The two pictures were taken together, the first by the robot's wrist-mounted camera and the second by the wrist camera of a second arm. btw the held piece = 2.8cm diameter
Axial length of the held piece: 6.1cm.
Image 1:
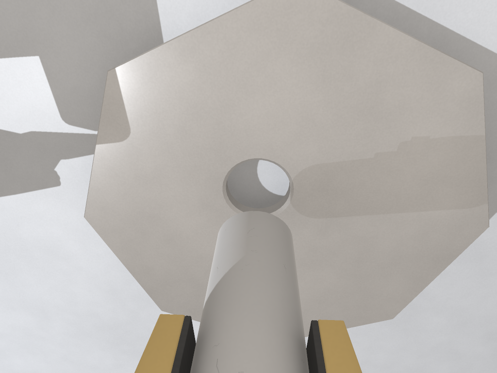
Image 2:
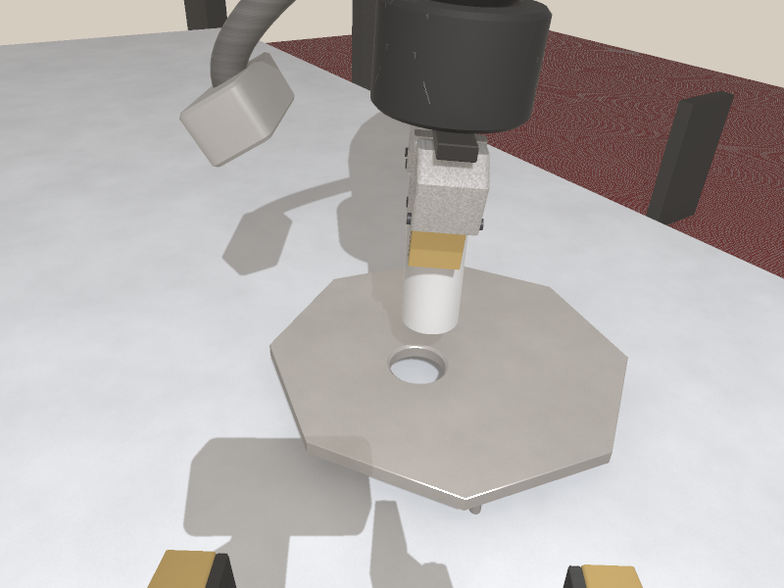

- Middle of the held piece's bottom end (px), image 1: (254, 241)
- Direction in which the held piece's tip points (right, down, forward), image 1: [0.04, -0.51, 0.86]
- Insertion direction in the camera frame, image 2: [-0.04, 0.83, 0.55]

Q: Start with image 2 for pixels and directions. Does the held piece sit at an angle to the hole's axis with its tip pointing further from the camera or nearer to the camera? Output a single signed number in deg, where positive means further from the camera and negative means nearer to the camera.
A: 0
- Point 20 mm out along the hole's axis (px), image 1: (257, 216)
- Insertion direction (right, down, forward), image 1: [0.04, -0.51, 0.86]
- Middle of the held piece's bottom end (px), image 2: (429, 317)
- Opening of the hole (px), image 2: (417, 363)
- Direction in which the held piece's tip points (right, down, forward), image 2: [-0.04, 0.83, 0.55]
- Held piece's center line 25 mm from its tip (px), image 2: (433, 274)
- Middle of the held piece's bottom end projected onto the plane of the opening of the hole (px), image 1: (256, 198)

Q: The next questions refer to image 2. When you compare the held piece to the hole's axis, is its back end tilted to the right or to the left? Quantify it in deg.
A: 0°
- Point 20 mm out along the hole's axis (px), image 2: (420, 332)
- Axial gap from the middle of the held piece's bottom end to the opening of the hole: 30 mm
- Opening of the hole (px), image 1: (257, 190)
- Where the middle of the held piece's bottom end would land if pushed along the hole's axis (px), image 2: (425, 364)
